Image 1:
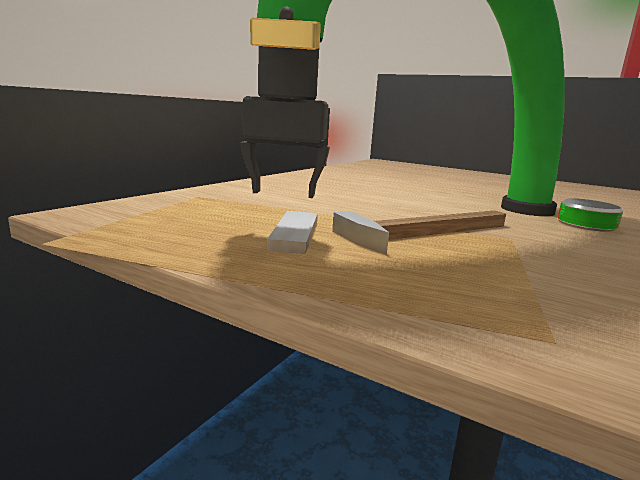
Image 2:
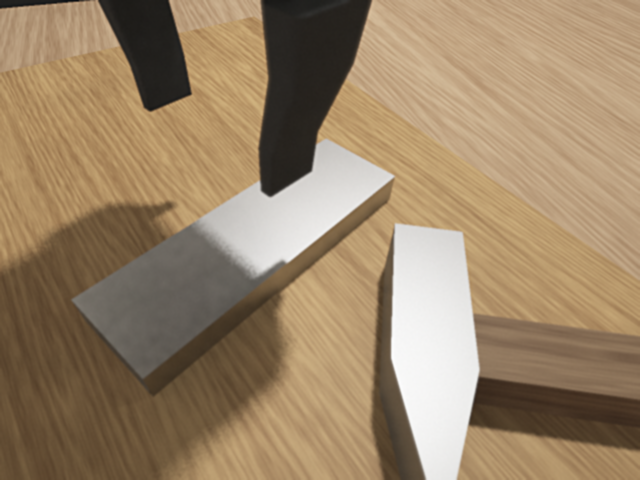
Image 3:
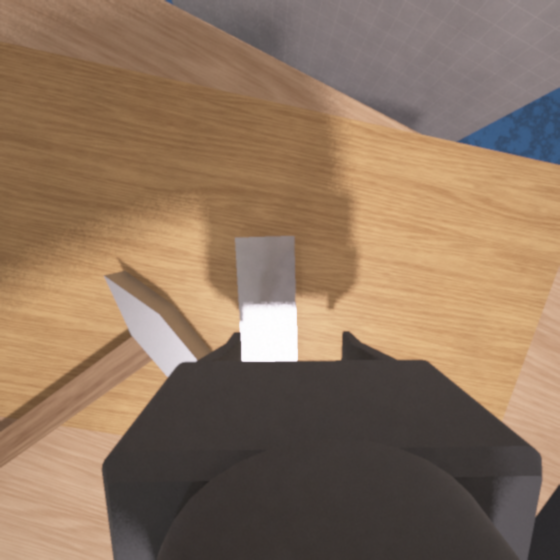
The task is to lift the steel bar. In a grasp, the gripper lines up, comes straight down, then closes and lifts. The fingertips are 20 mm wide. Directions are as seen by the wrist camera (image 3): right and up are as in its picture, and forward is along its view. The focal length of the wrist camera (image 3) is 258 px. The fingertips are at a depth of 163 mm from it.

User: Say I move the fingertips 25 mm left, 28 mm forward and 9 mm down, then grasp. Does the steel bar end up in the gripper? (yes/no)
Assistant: no

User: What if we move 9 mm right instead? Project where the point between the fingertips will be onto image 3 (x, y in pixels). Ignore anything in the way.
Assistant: [305, 347]

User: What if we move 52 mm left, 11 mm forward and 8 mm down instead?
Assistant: [214, 354]
